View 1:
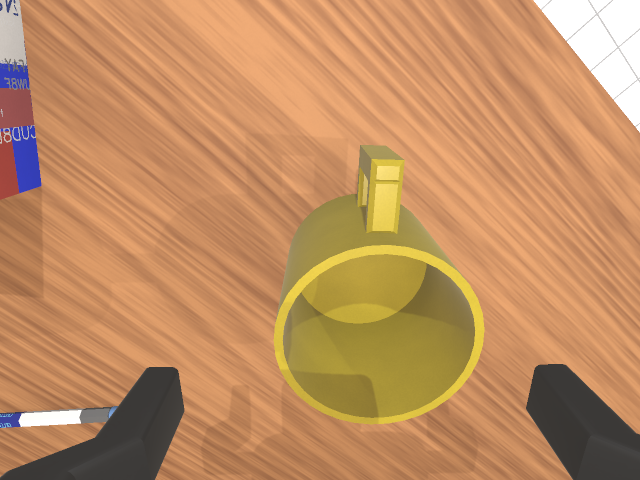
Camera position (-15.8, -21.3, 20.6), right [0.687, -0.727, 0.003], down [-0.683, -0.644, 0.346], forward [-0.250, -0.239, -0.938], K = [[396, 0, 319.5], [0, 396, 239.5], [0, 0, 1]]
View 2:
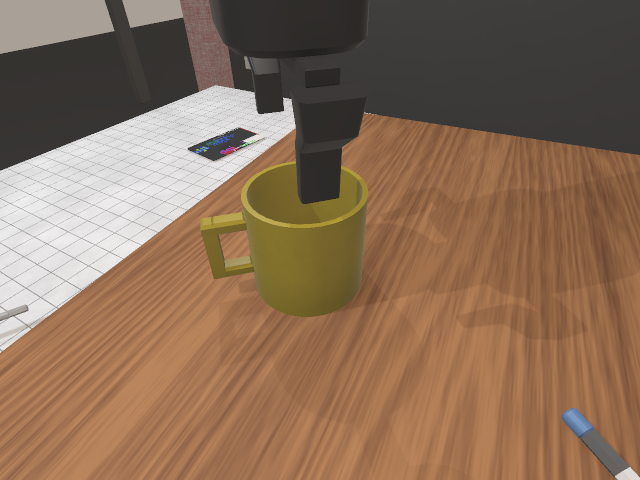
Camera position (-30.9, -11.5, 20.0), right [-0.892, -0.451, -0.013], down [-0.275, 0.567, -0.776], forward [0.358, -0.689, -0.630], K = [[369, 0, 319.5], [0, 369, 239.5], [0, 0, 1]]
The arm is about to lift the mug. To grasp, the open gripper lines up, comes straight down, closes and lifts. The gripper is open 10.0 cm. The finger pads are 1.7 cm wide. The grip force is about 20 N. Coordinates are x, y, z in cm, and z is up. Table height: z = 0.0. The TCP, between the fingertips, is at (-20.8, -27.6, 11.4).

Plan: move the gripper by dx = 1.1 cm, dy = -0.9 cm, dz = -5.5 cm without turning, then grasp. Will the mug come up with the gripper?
Yes
